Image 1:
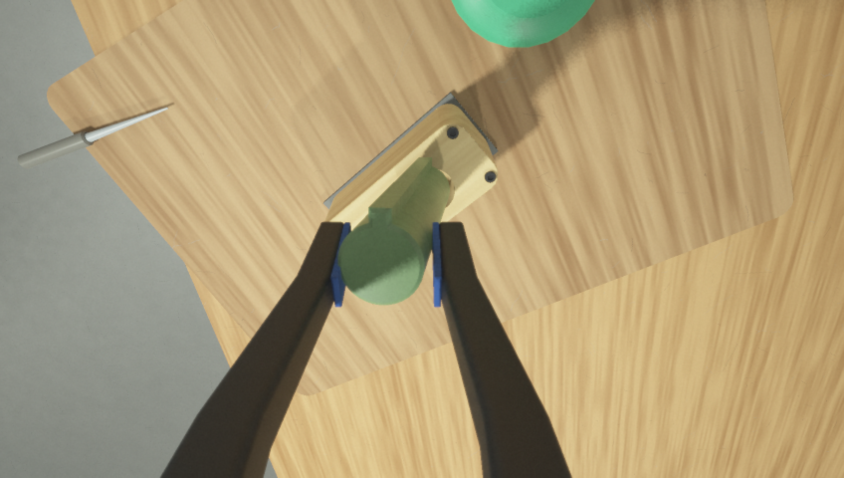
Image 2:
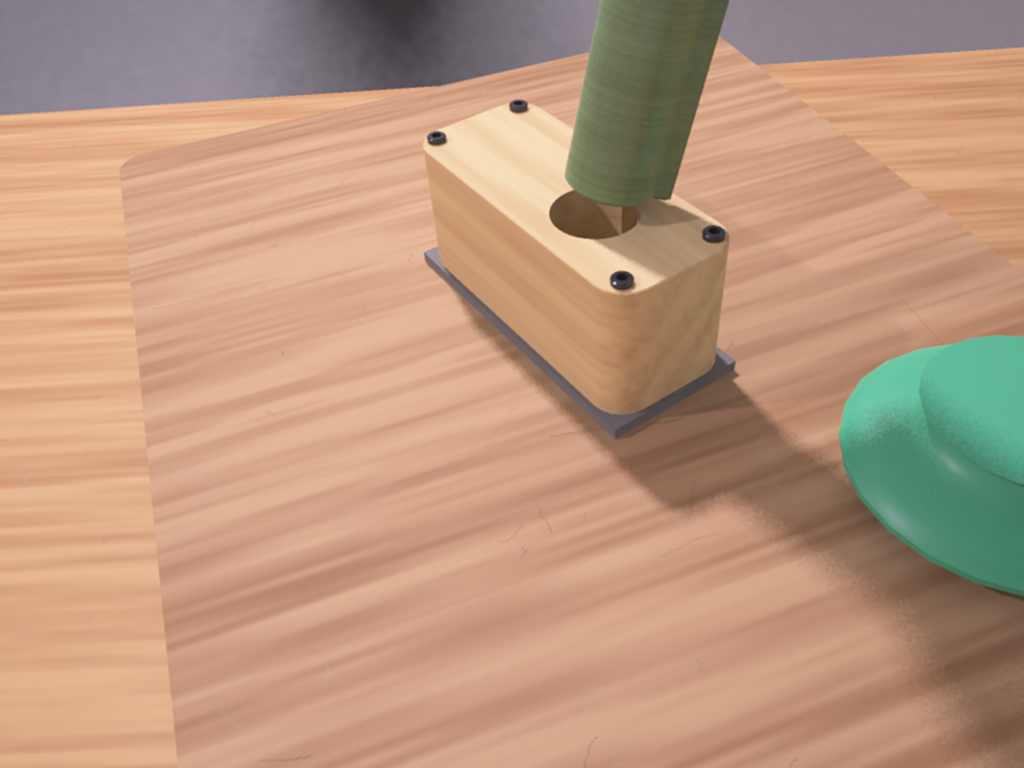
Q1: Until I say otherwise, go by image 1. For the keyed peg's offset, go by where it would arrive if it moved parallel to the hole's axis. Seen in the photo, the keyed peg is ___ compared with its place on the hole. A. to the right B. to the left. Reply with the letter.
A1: B

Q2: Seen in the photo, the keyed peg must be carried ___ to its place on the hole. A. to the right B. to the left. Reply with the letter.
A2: A

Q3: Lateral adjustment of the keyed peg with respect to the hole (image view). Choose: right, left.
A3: Right

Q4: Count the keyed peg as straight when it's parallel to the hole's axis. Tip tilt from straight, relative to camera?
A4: 12° away from the camera.

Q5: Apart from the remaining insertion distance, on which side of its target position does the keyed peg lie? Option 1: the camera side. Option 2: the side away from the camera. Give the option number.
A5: 1

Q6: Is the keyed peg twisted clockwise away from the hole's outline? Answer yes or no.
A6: Yes

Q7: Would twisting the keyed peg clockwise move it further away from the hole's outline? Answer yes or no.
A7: Yes

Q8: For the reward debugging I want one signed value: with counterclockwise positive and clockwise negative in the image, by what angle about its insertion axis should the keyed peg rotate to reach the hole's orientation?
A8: 41°

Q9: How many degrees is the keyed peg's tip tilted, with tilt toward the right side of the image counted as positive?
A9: 6°
